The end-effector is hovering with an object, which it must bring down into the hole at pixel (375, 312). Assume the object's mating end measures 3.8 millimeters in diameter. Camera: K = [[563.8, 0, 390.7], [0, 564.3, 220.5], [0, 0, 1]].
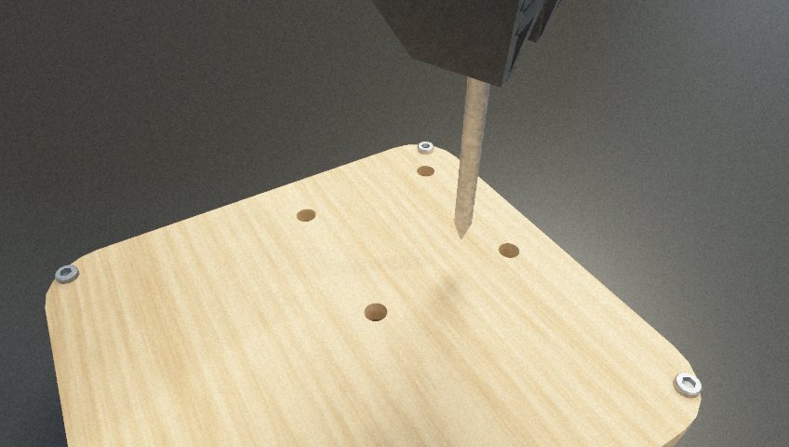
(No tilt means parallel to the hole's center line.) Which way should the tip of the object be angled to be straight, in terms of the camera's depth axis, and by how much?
Toward the camera, 7.8°
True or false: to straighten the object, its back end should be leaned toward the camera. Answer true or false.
false
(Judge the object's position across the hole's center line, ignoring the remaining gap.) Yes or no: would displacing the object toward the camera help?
Yes
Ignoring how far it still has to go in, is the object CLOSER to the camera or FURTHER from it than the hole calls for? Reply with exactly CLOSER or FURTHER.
FURTHER
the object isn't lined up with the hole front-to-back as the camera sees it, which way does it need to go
forward, toward the camera
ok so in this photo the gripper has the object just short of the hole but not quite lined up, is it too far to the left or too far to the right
too far to the right
